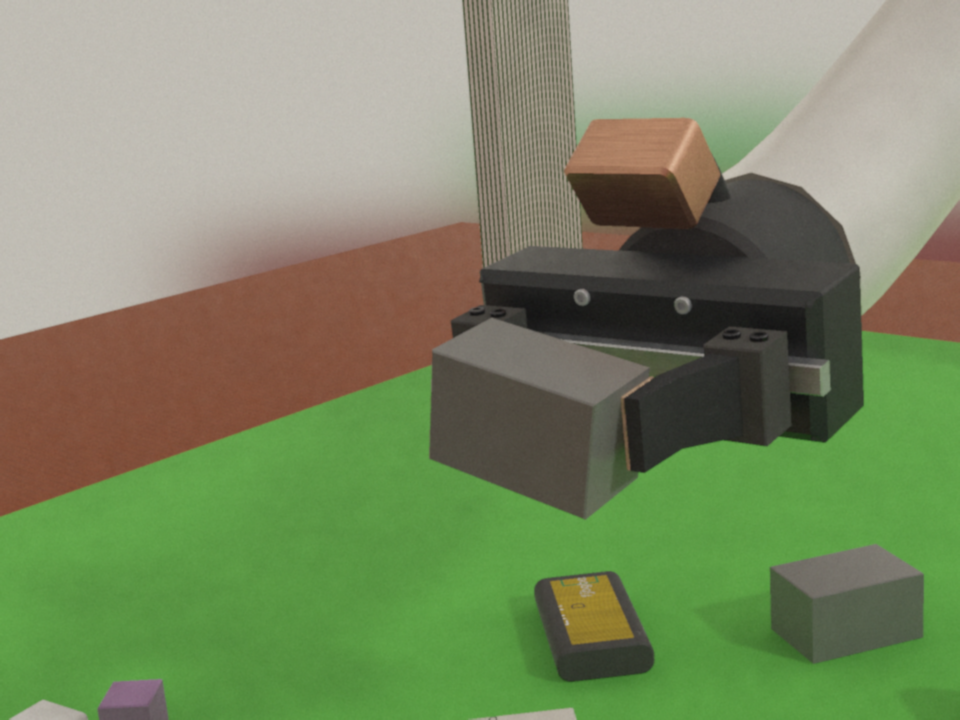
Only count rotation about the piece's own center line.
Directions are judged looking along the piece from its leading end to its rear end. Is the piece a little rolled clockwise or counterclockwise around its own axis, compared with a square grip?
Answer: clockwise
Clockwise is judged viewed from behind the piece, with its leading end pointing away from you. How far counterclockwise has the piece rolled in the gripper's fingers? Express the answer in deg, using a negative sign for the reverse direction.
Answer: 11
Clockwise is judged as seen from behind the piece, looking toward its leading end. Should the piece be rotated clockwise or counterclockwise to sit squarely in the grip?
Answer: clockwise
